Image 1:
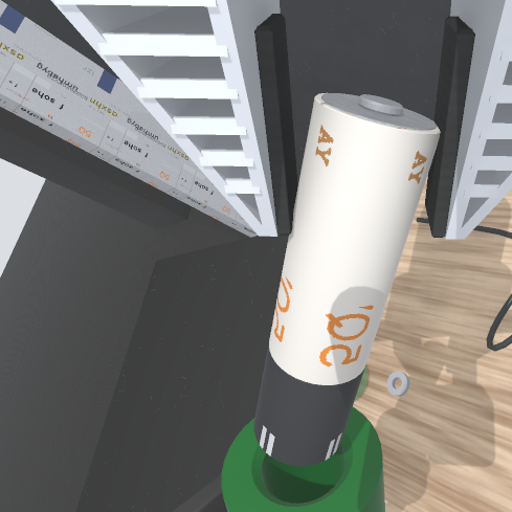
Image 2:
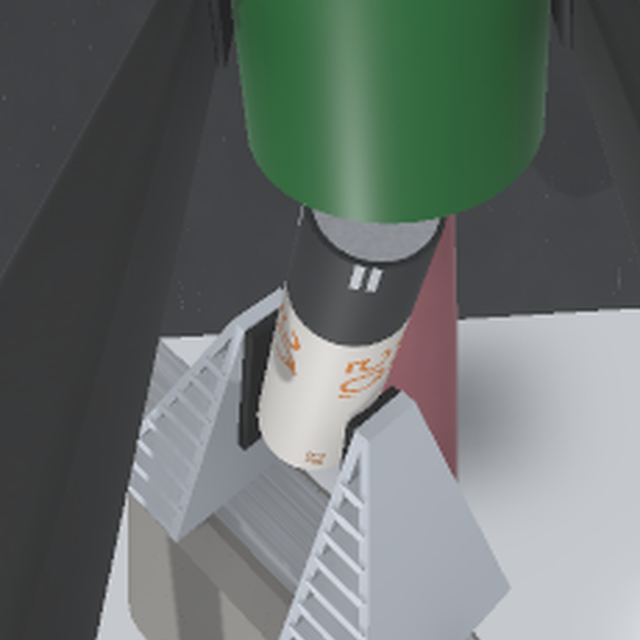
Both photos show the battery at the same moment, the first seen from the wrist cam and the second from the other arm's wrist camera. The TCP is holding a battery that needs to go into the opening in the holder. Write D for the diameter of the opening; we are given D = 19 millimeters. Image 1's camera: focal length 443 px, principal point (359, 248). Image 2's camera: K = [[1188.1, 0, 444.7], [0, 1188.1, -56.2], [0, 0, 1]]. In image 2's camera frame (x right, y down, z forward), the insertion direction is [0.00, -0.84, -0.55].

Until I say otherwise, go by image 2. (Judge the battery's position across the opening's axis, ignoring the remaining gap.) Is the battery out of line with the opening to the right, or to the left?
left

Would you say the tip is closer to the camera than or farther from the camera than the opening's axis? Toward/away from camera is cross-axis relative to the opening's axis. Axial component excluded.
Closer

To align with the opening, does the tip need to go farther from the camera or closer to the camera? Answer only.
Farther

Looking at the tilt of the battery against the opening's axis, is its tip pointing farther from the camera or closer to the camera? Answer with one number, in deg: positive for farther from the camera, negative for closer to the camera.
-13

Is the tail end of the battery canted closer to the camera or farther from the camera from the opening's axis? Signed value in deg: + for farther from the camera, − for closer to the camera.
+13

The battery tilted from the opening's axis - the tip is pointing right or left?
Right

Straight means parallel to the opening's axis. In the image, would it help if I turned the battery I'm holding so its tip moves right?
No

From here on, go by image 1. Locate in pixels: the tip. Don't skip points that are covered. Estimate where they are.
(298, 427)

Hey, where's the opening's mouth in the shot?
(302, 457)

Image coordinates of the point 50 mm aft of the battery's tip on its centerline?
(354, 206)

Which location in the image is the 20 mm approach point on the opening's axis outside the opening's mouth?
(290, 392)

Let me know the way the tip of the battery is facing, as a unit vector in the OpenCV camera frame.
[-0.23, 0.86, 0.45]

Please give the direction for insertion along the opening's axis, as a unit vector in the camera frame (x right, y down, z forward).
[0.06, 0.88, 0.47]

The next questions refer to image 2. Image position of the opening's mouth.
(396, 116)

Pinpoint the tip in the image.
(376, 202)

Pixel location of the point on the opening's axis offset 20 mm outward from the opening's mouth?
(400, 232)

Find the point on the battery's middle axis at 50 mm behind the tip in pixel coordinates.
(325, 374)

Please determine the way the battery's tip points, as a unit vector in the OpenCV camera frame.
[0.20, -0.69, -0.70]

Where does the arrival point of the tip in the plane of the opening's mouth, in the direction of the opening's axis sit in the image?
(373, 123)

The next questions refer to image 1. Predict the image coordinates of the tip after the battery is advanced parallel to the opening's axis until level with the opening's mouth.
(306, 468)

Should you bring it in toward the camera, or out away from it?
Out away from it

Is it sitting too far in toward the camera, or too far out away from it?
Too far in toward the camera
